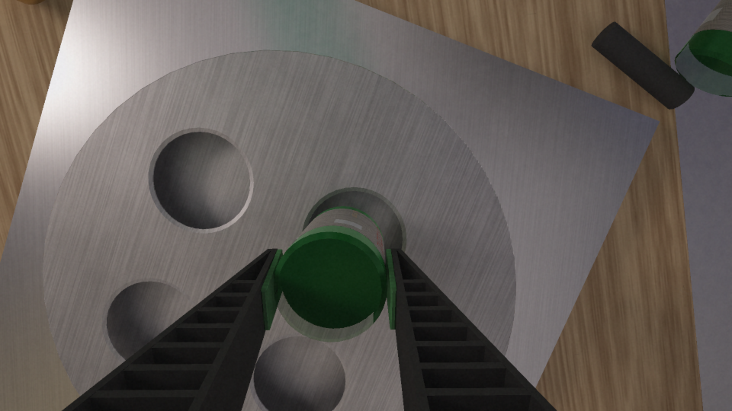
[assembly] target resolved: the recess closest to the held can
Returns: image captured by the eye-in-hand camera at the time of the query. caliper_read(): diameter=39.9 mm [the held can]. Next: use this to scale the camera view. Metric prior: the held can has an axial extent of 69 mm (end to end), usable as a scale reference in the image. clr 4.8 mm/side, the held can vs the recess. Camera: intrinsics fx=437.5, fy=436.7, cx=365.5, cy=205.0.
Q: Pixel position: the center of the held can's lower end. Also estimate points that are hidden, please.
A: (343, 245)
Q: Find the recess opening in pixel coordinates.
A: (354, 239)
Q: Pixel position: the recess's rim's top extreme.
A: (353, 191)
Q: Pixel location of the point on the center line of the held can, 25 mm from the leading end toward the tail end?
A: (339, 257)
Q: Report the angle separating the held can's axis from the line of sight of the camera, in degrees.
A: 13
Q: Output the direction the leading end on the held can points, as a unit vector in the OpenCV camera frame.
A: [0.02, -0.13, 0.99]
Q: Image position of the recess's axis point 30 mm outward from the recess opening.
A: (351, 253)
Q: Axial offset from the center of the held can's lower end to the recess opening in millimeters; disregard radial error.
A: Unclear when looking along the axis: roughly 0 to 9 mm. A side view would settle it.
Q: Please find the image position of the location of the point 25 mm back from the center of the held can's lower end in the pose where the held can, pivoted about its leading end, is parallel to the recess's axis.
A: (340, 257)
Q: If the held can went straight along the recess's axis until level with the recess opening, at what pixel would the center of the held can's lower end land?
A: (344, 243)
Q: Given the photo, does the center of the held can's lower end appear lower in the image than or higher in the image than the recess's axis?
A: Lower
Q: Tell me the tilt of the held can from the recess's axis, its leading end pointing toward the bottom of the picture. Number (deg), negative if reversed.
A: 0
